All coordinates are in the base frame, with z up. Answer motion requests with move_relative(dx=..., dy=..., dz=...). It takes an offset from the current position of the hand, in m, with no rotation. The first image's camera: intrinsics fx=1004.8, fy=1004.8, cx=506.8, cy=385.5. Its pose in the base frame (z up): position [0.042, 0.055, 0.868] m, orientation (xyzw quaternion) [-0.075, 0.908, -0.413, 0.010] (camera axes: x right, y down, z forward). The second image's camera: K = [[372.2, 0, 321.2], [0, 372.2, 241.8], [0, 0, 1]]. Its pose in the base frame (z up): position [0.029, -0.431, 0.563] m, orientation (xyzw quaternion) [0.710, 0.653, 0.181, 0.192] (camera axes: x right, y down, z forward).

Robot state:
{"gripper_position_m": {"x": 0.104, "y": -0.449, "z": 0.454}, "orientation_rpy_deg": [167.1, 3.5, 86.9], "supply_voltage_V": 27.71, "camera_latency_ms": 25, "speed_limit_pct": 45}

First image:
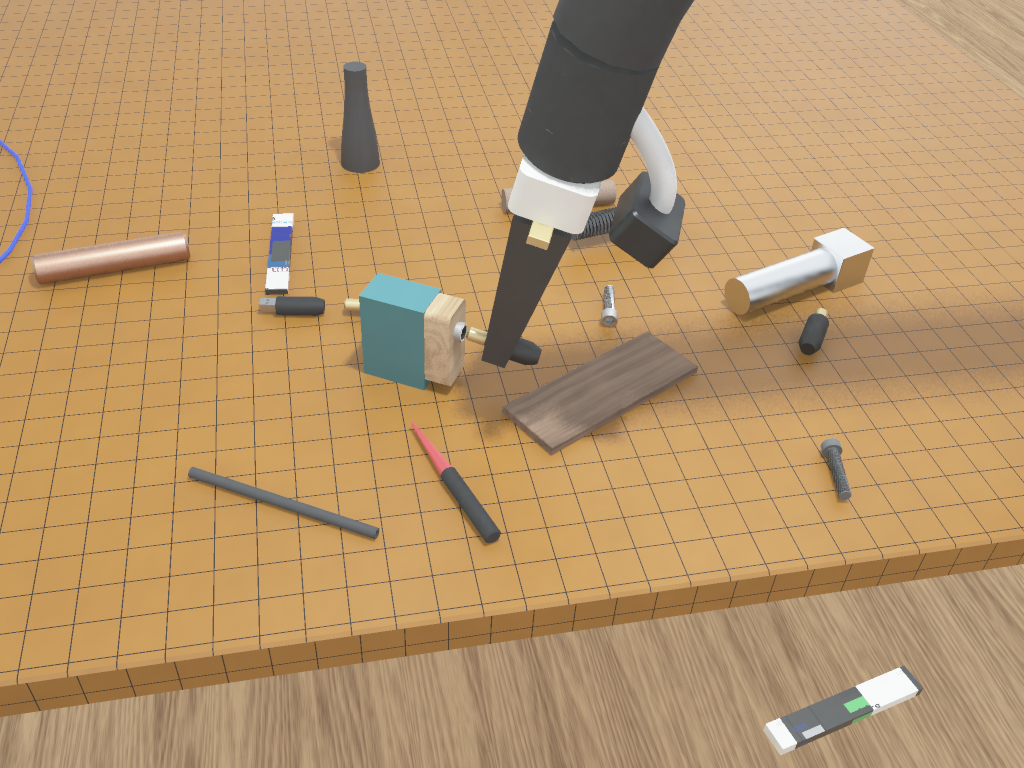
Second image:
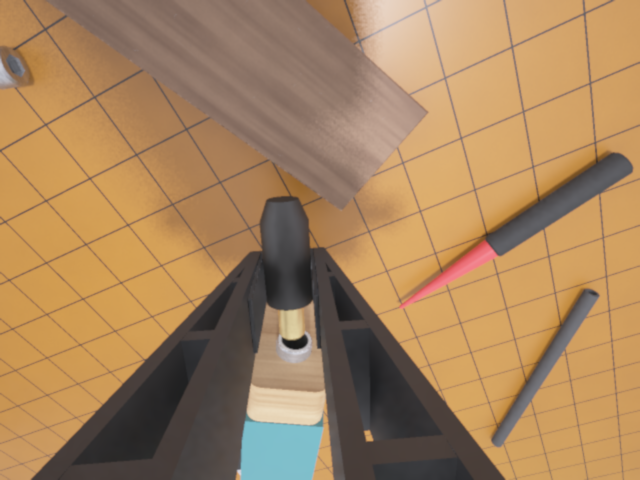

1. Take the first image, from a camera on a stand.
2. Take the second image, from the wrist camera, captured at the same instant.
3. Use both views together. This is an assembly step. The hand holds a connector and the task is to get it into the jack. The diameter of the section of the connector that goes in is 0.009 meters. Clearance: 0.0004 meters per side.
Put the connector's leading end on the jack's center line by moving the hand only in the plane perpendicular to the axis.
move_relative(dx=0.000, dy=0.001, dz=0.000)
